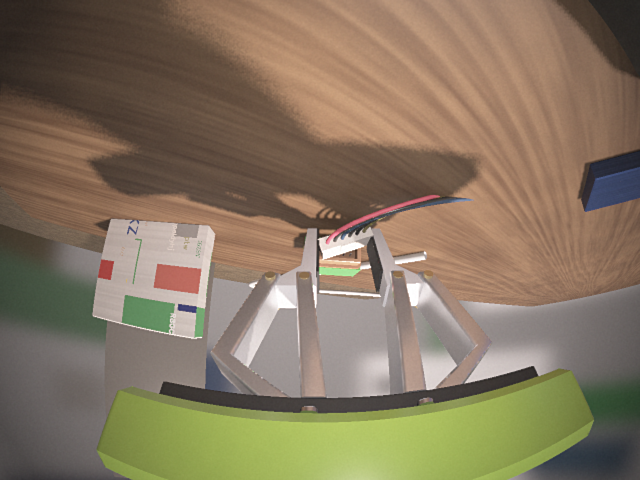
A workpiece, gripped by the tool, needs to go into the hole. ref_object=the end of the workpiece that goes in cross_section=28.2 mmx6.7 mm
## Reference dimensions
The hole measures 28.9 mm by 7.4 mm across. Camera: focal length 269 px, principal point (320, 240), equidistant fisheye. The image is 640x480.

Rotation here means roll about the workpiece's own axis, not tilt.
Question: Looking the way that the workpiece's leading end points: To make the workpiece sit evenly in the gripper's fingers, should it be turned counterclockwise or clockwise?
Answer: Clockwise

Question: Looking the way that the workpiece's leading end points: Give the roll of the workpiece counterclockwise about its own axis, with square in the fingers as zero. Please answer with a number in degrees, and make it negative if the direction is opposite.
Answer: 18

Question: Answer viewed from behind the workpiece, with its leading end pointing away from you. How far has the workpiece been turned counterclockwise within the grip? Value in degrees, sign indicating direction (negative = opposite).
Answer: 18

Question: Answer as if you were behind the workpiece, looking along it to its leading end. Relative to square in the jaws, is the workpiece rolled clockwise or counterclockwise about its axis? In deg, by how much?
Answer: Counterclockwise, 18°
